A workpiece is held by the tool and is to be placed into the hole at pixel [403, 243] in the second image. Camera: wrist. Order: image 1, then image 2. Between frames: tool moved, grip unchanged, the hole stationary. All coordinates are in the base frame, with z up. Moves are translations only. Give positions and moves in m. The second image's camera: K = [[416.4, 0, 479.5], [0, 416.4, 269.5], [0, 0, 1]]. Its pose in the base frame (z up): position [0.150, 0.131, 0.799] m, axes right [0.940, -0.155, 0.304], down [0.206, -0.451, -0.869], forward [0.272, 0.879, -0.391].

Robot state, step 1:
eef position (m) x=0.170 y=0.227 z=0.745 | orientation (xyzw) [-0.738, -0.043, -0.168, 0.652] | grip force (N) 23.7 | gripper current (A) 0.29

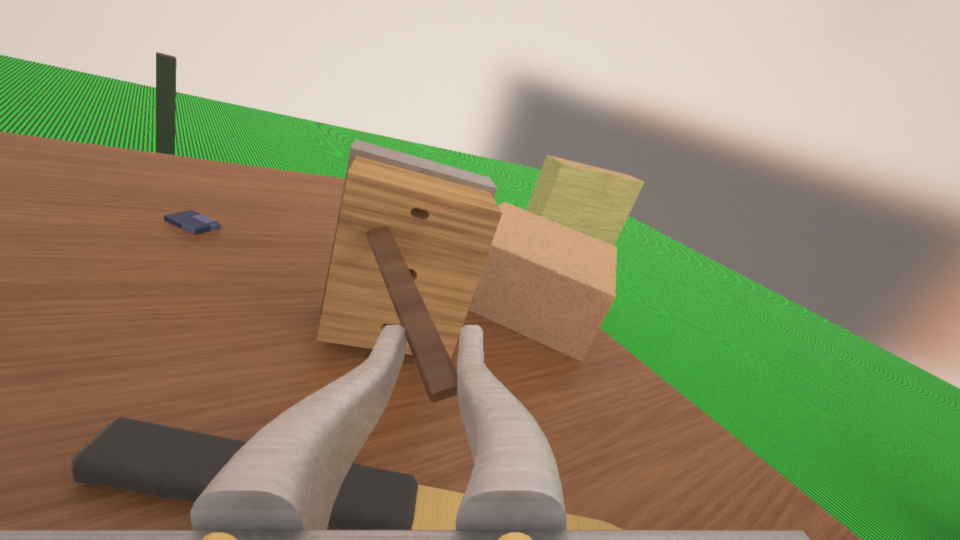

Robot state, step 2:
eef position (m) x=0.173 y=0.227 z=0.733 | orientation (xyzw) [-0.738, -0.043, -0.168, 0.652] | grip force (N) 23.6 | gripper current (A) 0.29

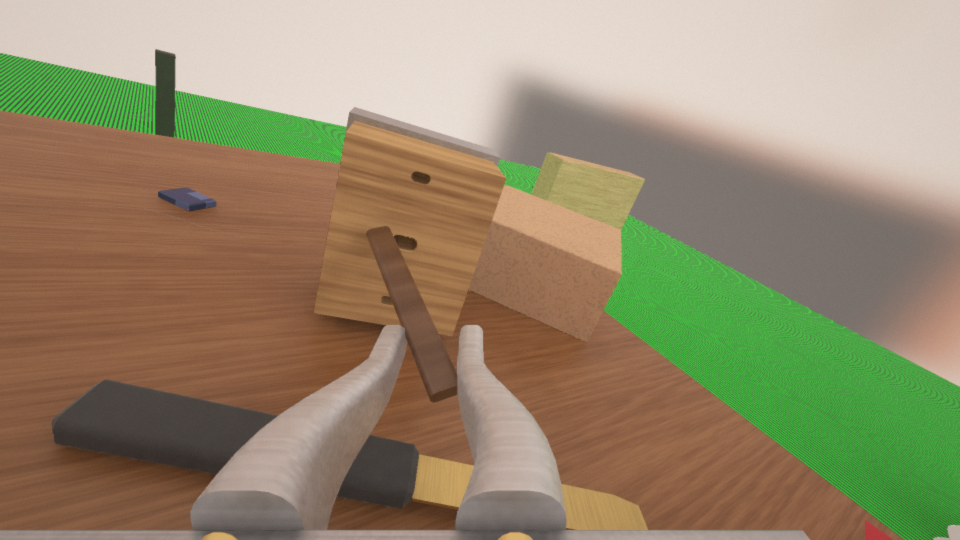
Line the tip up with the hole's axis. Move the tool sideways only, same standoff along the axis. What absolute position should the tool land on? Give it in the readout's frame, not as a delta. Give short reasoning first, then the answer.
Now at x=0.173 y=0.227 z=0.733
Move by x=0.010 y=0.000 z=-0.003
x: 0.173 + 0.010 = 0.183
y: 0.227 + 0.000 = 0.227
z: 0.733 - 0.003 = 0.730
Answer: x=0.183 y=0.227 z=0.730
